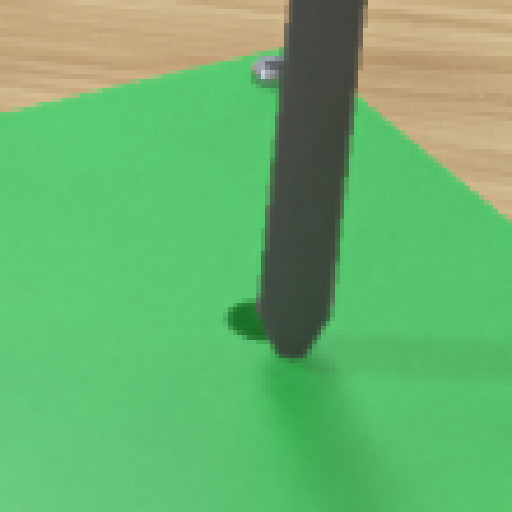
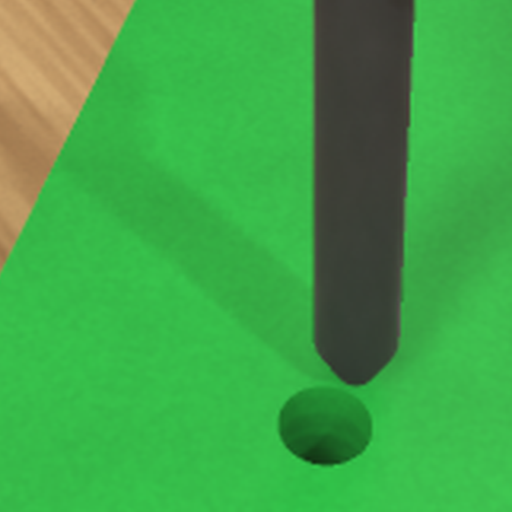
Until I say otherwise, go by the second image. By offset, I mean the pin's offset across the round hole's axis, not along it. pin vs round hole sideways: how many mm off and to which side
2.0 mm, right
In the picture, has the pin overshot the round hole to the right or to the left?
It has overshot to the right.
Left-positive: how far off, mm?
-2.0 mm
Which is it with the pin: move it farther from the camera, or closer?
Move it closer to the camera, 5.5 mm.
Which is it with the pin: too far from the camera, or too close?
Too far from the camera, 5.5 mm.
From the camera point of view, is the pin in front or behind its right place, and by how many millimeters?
Behind, 5.5 mm
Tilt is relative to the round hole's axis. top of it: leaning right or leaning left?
left
